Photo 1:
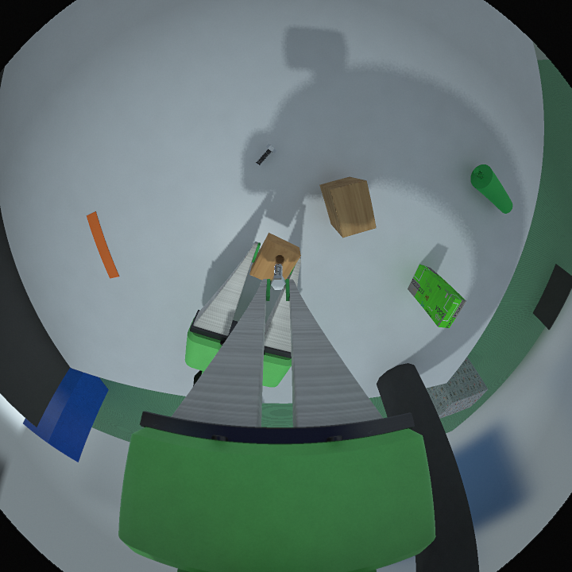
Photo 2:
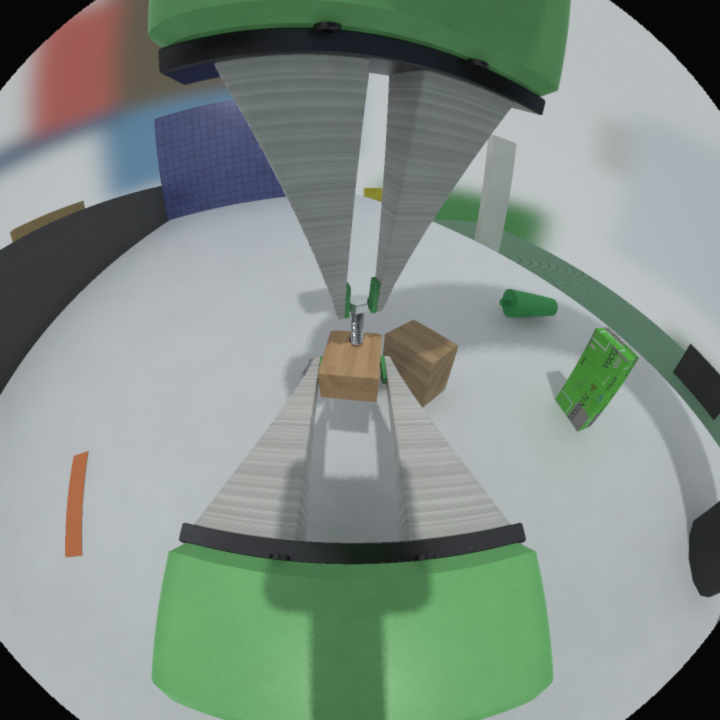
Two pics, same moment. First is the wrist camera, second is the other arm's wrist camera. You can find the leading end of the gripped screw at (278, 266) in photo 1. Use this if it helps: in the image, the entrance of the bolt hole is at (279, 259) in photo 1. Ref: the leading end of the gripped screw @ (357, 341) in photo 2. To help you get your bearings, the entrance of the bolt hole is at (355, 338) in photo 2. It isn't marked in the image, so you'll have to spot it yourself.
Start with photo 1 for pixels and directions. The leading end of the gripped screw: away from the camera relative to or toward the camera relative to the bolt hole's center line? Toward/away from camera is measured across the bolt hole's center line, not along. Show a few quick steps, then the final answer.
Photo 1: leading end at (278, 266), bolt hole at (279, 259)
Photo 2: leading end at (357, 341), bolt hole at (355, 338)
Let g be the gap along the axis, d the offset away from photo 1's camera, and s the offset to the right in photo 1
s ≈ -0.9 mm
In photo 1 it looks 4.4 mm out along the axis: 0.43 g + 0.9 d + 0.01 s = 4.4
In photo 2 it looks -0.9 mm out along the axis: 0.79 g - 0.57 d + 0.22 s = -0.9
Solving: g = 2.0 mm, d = 4.0 mm
Answer: Away
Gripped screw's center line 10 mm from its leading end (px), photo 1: (278, 275)
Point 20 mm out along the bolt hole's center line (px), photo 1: (279, 275)
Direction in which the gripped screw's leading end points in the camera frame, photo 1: [0.01, -0.59, 0.81]
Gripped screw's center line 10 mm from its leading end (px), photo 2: (357, 321)
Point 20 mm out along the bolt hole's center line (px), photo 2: (355, 297)
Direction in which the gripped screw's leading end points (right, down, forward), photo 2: [0.00, 0.70, 0.71]
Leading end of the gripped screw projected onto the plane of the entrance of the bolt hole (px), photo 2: (357, 344)
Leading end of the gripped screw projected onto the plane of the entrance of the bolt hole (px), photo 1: (278, 265)

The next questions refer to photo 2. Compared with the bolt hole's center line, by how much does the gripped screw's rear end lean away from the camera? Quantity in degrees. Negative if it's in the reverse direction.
-2
